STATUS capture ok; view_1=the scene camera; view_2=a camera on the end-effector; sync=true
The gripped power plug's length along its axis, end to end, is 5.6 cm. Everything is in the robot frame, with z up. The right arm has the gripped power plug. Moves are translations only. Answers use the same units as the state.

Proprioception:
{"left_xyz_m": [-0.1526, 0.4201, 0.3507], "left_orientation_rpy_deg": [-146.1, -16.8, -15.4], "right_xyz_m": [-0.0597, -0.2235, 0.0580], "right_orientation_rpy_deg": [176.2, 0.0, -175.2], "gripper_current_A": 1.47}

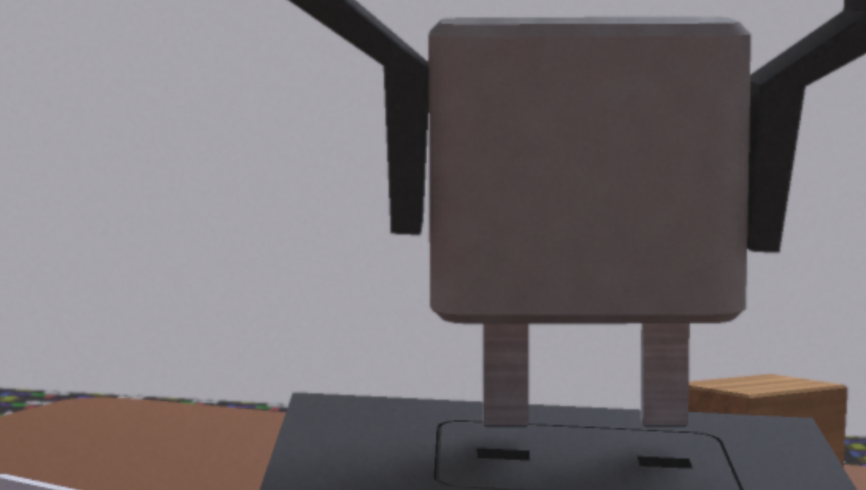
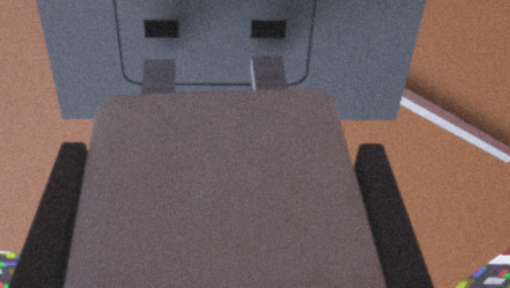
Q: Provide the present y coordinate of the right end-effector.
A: -0.2235

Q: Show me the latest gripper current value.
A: 1.47 A

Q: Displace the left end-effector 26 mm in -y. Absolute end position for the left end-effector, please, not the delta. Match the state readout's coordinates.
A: [-0.1526, 0.3941, 0.3507]
